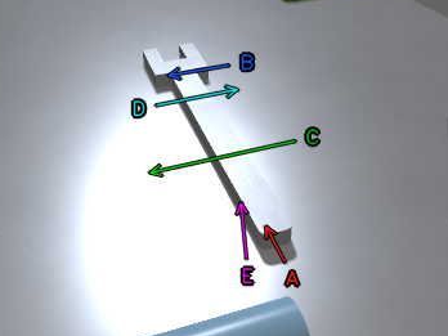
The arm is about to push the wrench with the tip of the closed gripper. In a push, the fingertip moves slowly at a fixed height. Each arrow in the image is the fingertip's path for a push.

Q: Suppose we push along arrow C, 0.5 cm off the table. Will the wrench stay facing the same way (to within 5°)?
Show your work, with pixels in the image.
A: The push goes from [295, 141] to [150, 172].
In the image, it goes mostly left.
The center of mass is at [206, 117].
The push's line passes below the center of mass.
Pushing left, below the center of mass, turns it clockwise.
Answer: No
